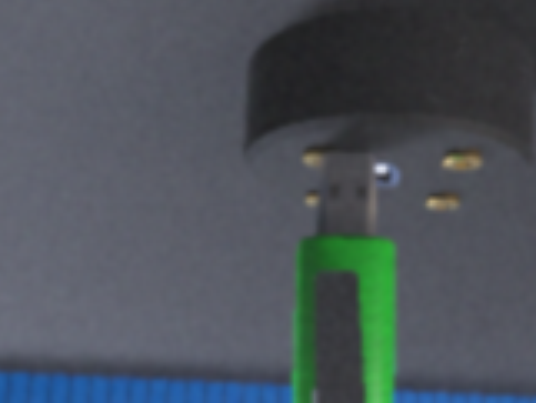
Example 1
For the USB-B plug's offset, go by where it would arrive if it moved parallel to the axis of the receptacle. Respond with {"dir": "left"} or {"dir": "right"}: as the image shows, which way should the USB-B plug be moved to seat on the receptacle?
{"dir": "right"}
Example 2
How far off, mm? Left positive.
2.6 mm
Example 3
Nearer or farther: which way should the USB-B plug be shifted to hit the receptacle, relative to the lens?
Farther
